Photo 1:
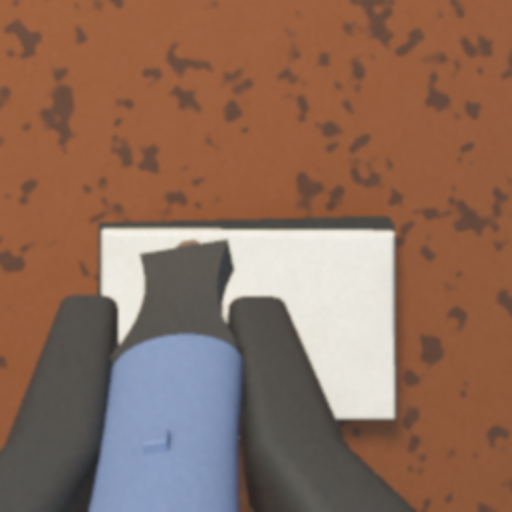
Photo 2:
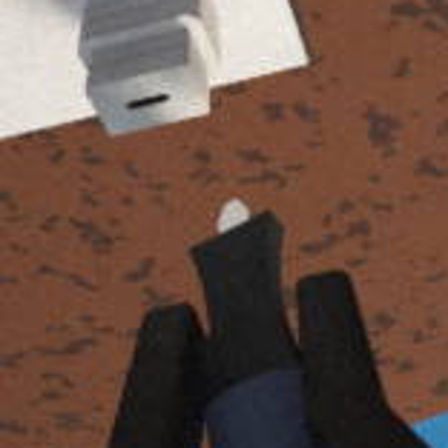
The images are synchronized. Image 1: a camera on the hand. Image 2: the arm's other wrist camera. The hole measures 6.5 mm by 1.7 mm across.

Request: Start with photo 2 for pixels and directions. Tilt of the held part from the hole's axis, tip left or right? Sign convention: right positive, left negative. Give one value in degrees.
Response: -3
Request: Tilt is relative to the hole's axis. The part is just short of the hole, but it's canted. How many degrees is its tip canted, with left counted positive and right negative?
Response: +3°
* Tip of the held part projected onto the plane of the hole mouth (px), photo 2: [231, 201]
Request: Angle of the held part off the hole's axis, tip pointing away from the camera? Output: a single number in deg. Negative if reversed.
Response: 8
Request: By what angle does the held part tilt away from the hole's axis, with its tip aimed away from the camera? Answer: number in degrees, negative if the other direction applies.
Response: 8
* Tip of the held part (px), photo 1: [188, 241]
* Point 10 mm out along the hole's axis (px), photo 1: [220, 450]
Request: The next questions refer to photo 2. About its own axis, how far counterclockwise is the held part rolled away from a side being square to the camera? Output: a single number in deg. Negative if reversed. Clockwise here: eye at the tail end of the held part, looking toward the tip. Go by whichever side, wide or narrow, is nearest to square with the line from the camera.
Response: 24
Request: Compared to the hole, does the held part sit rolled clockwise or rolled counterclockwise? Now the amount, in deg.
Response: 13 degrees counterclockwise
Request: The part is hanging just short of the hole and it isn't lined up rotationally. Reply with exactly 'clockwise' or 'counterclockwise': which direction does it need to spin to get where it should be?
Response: clockwise
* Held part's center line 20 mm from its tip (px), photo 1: [181, 312]
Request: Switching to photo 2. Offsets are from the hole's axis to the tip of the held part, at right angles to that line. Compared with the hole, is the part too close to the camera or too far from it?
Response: Too far
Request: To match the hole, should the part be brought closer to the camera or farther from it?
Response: Closer
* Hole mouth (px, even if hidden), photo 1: [213, 404]
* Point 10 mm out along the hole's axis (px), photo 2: [144, 160]
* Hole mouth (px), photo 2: [148, 101]
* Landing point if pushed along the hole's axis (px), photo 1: [188, 240]
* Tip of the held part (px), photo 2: [231, 203]
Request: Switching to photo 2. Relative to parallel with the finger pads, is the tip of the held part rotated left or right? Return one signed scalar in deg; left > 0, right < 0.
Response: 5
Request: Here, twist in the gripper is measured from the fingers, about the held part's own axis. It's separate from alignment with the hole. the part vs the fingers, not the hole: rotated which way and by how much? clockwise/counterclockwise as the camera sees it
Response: counterclockwise, 13°
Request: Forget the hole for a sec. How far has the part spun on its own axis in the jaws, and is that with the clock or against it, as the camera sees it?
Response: 13 degrees against the clock
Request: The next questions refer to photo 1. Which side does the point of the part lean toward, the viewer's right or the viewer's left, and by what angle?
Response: The viewer's right, 6°
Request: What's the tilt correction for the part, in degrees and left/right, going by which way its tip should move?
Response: 6° left
